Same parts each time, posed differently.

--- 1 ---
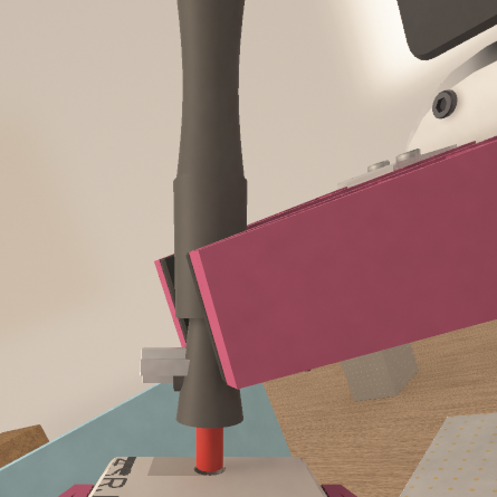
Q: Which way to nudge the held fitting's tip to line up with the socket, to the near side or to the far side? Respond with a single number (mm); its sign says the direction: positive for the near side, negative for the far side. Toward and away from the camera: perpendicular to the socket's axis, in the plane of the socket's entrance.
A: 0.0

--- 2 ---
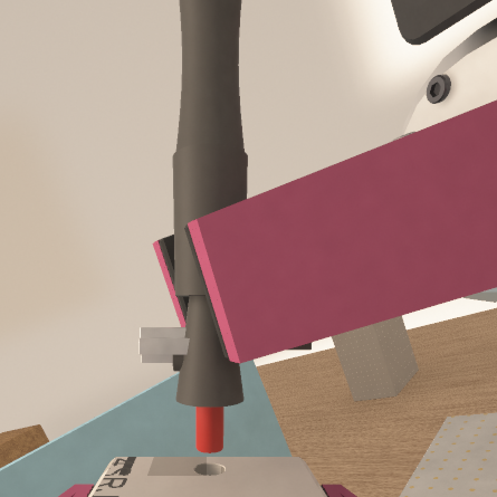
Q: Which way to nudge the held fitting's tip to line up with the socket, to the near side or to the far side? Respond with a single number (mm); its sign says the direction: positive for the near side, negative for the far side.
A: 0.0

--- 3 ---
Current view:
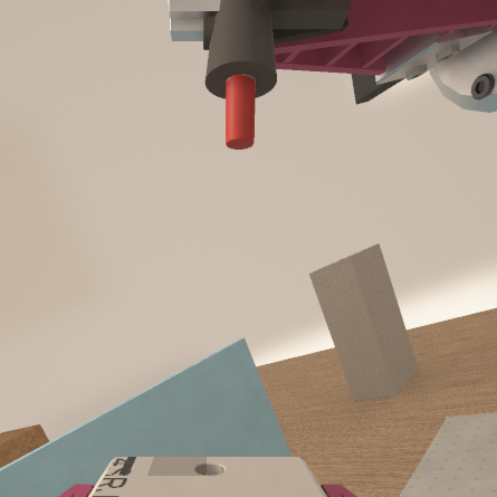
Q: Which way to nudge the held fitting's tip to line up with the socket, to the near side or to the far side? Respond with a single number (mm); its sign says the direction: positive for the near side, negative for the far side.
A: 7.9
